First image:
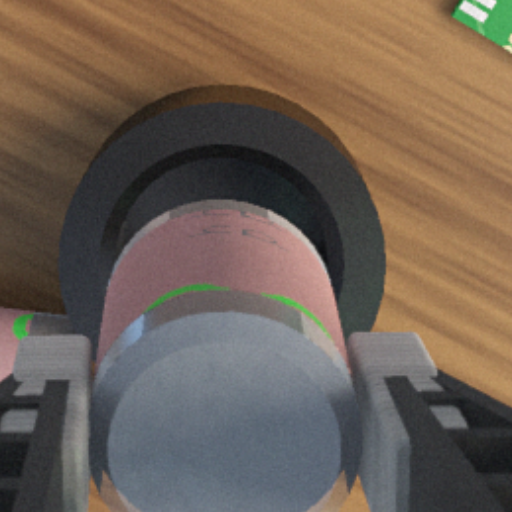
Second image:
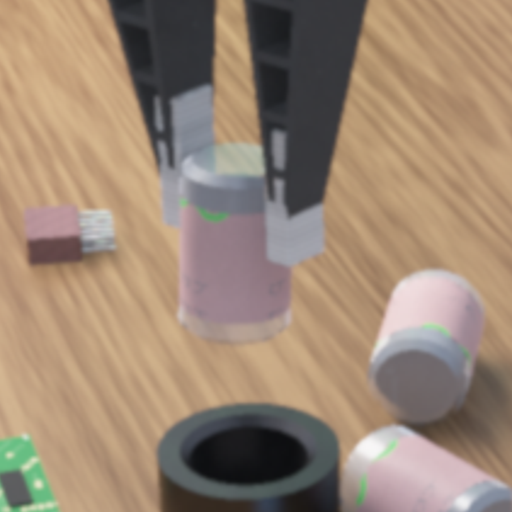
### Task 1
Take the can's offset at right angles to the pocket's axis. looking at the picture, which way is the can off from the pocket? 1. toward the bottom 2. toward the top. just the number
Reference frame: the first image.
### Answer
2
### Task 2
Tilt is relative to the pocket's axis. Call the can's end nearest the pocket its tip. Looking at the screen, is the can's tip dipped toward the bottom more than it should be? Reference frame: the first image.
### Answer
No
